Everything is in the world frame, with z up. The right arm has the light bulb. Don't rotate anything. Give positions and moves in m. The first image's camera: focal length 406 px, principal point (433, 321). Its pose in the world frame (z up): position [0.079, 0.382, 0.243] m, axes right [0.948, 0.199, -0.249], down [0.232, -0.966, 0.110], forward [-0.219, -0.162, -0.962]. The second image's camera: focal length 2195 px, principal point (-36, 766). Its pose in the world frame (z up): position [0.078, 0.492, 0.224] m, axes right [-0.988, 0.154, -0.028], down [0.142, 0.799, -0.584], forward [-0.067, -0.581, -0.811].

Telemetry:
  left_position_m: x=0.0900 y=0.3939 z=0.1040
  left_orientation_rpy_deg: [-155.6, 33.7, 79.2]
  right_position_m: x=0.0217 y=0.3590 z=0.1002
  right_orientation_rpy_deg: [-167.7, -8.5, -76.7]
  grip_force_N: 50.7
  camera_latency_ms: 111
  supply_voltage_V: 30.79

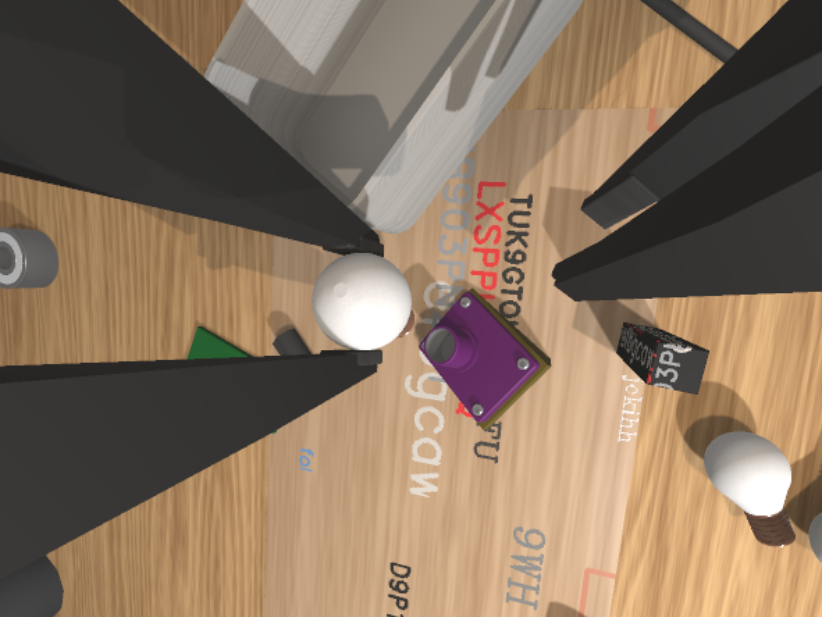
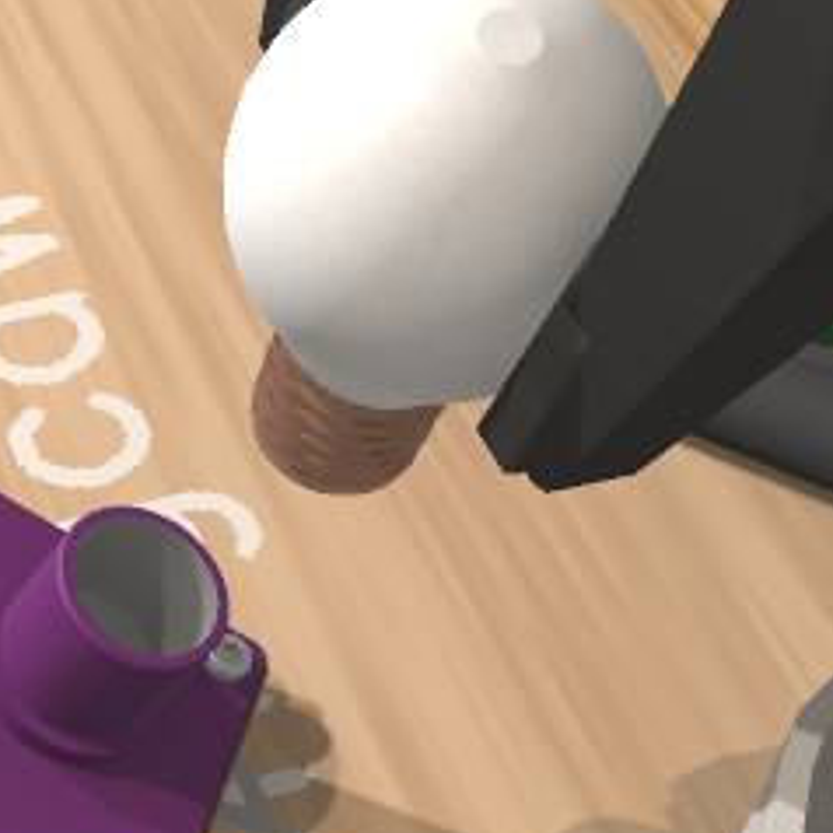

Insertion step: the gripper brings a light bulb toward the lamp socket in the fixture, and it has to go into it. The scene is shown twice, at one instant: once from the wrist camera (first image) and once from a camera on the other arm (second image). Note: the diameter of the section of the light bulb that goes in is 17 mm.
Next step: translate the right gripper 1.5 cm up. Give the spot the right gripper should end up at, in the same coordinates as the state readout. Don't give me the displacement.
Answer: x=0.0217 y=0.3590 z=0.1152
